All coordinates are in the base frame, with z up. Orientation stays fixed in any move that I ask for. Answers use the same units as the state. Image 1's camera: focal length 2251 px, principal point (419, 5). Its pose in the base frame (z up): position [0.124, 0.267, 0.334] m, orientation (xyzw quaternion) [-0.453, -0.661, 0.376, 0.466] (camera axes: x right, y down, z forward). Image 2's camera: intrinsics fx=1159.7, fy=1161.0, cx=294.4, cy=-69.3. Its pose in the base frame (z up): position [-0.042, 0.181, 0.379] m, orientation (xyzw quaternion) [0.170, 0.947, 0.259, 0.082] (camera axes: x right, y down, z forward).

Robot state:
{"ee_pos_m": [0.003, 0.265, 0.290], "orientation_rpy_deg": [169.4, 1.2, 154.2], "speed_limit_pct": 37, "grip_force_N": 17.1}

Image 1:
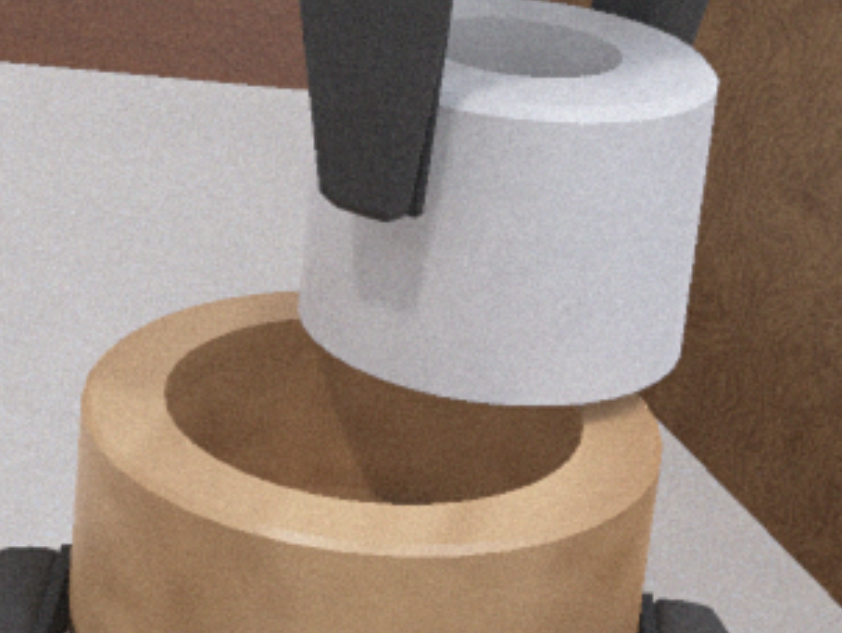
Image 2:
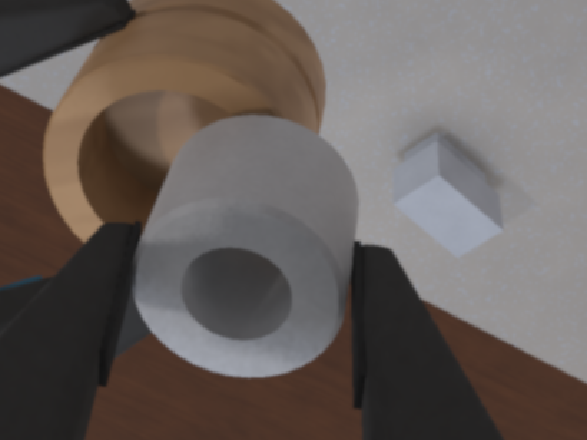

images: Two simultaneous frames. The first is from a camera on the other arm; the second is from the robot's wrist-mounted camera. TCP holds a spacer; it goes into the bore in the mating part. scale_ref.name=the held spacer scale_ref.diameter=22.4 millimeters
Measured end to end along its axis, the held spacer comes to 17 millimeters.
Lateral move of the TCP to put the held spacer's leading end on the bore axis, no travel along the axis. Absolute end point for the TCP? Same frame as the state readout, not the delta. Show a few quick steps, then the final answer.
Now at [0.003, 0.265, 0.290]
Move by [0.010, -0.005, -0.001]
x: 0.003 + 0.010 = 0.013
y: 0.265 - 0.005 = 0.260
z: 0.290 - 0.001 = 0.289
Answer: [0.013, 0.260, 0.289]
